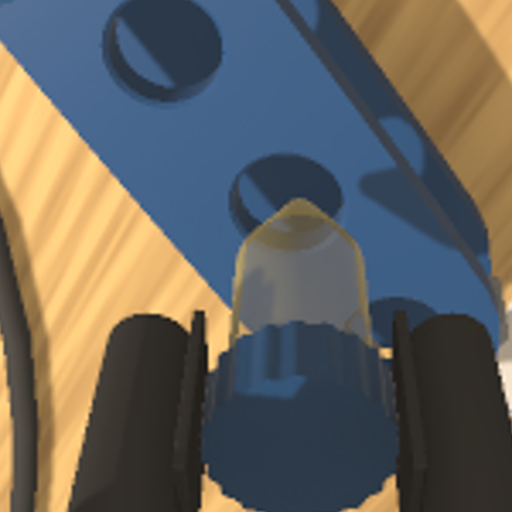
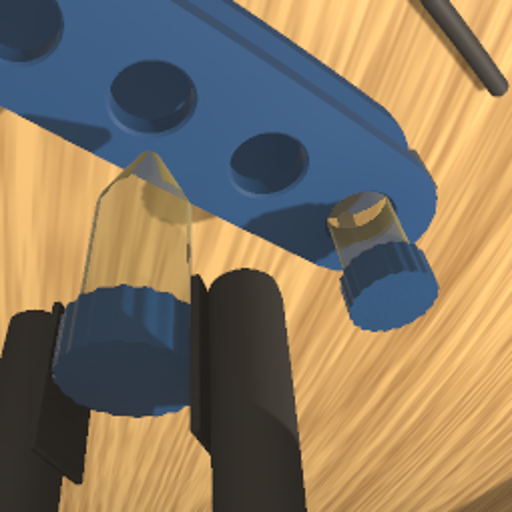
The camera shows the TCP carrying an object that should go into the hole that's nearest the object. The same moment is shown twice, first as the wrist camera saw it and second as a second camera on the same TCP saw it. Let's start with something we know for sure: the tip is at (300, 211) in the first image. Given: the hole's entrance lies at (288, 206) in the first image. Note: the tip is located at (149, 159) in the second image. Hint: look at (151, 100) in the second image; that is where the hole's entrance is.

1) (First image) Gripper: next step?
Swing the object's back end 5 deg left, pivoting on its tip. Move the object 2 mm left and 6 mm away from the camera. Then slide it straight in.
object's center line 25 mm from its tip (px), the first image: (300, 312)
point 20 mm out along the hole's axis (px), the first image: (275, 276)
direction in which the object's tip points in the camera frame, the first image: [0.00, -0.52, 0.86]
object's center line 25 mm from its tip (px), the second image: (140, 251)
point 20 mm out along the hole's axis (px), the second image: (152, 157)
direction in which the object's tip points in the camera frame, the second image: [-0.01, -0.60, 0.80]
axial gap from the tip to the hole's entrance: 12 mm
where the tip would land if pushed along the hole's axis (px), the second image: (148, 127)
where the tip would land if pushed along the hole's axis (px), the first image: (306, 173)
